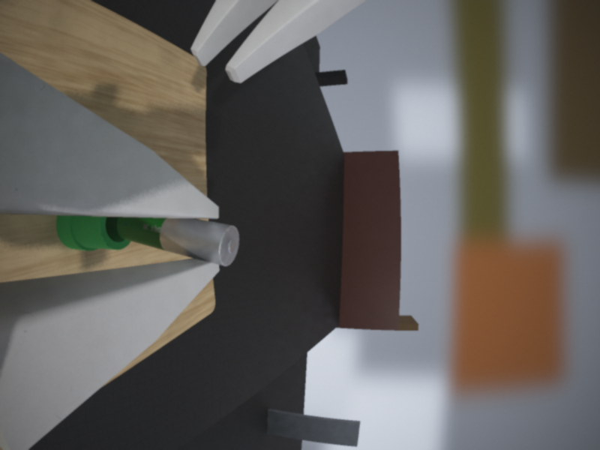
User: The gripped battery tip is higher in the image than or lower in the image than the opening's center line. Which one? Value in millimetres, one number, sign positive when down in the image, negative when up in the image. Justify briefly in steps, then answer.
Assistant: Leading end at (128, 222), opening at (118, 224)
Gap along the axis ≈ 8.0 mm
Pushed straight in, it lands at (119, 223)
Its miss has a component of 1.7 px up in the image
Scale that way ≈ 1.8 px/mm
Offset = 1.7 / 1.8 = 0.9 mm
Answer: -0.9
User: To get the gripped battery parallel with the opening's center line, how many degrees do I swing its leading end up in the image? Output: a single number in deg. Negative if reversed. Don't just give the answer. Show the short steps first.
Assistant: Leading end at (128, 222)
50 mm back along its center line: (202, 240)
If it were straight, that would be at (201, 222)
The difference has a component of 17.5 px down in the image
At about 2.18 px/mm, that's 17.5 / 2.18 = 8.0 mm
Its rear end leans asin(8.0 / 50) = 9° that way, so its leading end points up in the image
Answer: -9
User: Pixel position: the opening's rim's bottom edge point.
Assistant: (118, 242)
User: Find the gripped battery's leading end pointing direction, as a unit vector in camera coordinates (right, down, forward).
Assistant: [-0.96, -0.16, 0.25]
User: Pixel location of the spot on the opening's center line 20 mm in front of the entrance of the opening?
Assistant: (142, 224)
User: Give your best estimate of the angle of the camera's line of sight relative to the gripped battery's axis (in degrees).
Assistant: 44 deg
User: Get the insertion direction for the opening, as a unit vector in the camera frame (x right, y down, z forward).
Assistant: [-0.96, 0.00, 0.27]
